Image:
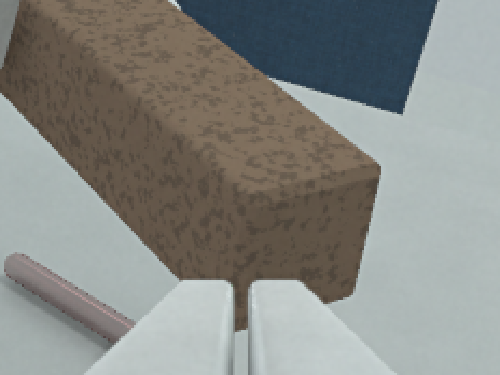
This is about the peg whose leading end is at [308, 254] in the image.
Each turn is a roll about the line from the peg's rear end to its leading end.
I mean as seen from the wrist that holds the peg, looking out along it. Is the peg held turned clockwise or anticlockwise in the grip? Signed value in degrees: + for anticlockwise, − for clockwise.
-15
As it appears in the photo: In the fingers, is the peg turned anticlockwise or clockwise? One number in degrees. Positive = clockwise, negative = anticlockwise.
-15
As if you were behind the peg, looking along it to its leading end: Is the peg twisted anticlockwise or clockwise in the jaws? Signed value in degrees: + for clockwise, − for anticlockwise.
15
